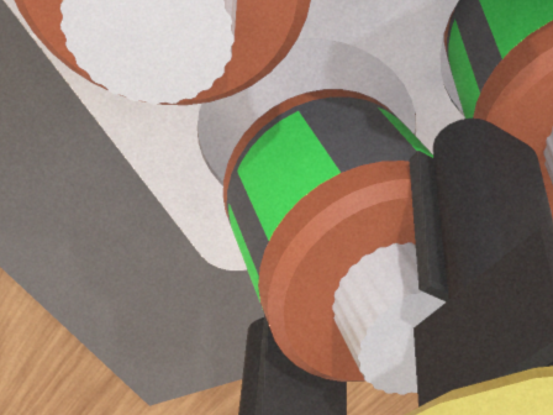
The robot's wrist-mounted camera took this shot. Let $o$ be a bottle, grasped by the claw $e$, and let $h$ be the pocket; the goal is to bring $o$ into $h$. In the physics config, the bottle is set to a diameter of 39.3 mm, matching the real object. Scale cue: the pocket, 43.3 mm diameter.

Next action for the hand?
Tilt the bottle's rear end 15° to the left and 11° further from the camera, pivoting on its leading end. Move the bottle 1.7 mm to the left and 6.4 mm nearer to the camera. Then guide it straight in.
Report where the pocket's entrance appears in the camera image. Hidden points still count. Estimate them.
(307, 136)
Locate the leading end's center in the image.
(318, 179)
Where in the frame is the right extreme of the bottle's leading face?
(401, 163)
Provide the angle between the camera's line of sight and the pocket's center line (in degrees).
37°
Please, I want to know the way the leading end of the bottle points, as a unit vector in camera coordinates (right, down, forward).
[-0.31, -0.53, 0.79]
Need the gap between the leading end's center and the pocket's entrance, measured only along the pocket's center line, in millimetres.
5.7 mm
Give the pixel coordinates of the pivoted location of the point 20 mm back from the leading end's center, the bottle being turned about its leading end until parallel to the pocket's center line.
(323, 250)
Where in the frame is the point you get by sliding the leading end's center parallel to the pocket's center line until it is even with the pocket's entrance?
(317, 161)
